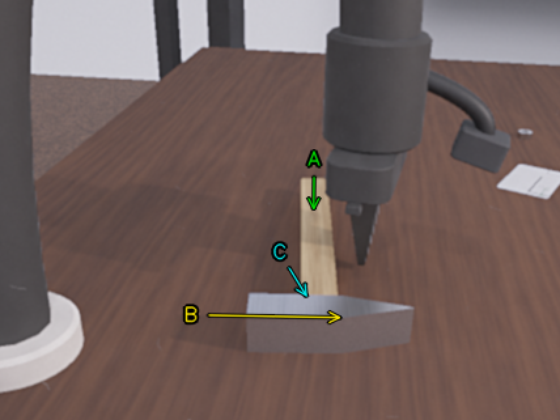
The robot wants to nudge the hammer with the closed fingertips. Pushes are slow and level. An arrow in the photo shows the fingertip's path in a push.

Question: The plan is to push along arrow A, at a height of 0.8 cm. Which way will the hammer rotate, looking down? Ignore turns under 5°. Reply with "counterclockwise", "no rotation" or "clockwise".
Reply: no rotation
